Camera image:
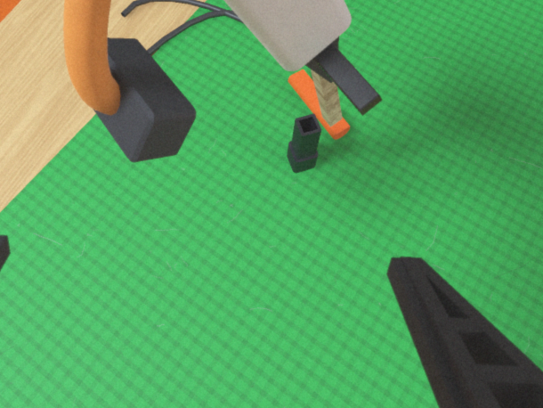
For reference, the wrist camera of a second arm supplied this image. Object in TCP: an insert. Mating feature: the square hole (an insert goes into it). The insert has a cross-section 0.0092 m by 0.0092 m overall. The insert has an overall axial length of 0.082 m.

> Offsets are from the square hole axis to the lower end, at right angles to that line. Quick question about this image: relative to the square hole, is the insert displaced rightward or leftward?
It's displaced rightward.

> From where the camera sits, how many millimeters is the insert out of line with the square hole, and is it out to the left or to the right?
14.0 mm, to the right

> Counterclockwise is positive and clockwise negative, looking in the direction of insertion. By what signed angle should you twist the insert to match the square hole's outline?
-14.0°

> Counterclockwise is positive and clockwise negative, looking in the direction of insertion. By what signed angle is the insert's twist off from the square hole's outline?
+14.0°

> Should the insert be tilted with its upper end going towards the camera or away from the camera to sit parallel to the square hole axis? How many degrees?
Away, 8.6°

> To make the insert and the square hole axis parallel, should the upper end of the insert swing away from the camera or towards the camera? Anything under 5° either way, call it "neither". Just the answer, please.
Away

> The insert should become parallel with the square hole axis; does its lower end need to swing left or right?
Left

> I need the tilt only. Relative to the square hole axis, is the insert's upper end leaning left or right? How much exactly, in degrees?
Left, 11.6°

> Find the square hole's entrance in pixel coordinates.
[308, 124]

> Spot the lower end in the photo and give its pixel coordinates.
[332, 117]

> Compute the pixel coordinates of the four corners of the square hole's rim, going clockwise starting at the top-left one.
[298, 120], [312, 116], [318, 128], [303, 133]

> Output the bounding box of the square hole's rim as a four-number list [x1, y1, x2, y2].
[298, 116, 318, 133]

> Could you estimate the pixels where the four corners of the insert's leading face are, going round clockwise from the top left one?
[322, 116], [333, 108], [342, 118], [330, 127]

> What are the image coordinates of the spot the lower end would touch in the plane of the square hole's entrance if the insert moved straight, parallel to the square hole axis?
[328, 129]

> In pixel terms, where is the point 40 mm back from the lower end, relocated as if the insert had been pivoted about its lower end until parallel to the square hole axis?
[342, 81]

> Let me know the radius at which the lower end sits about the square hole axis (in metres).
0.0140 m
